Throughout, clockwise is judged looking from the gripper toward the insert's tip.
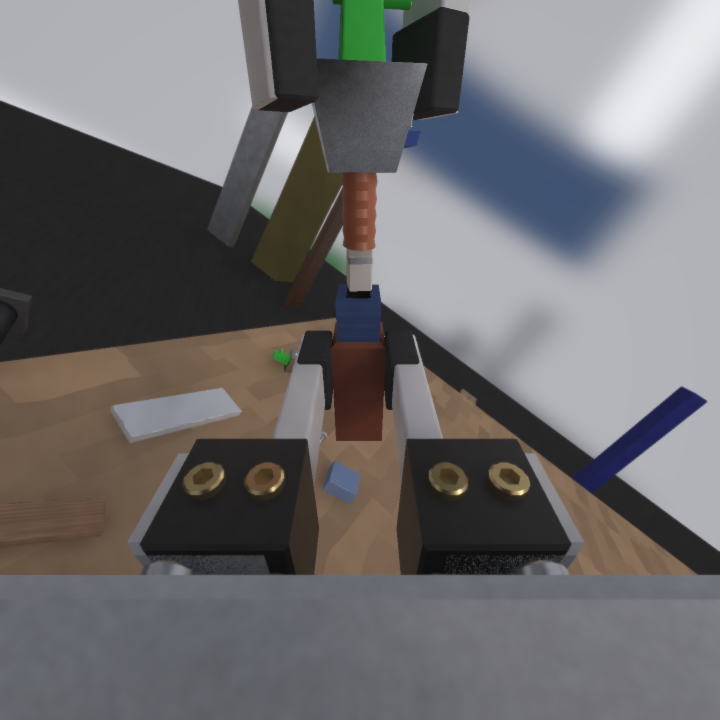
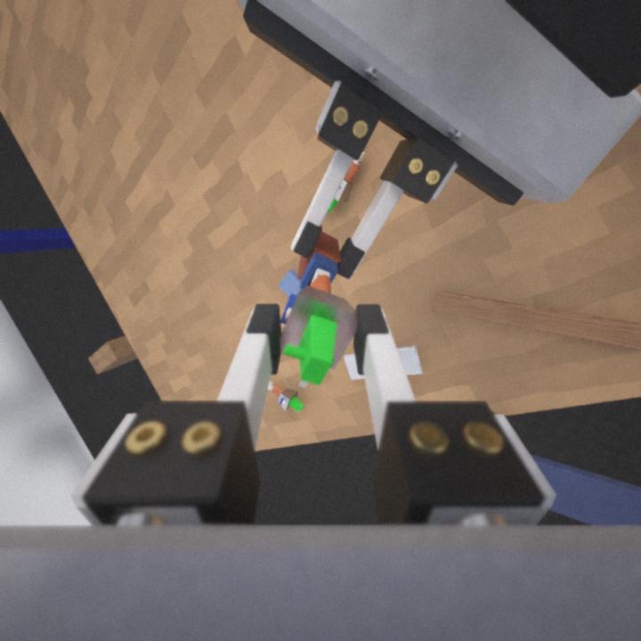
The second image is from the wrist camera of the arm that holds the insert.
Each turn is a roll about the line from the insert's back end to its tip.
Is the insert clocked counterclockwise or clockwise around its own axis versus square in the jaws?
clockwise
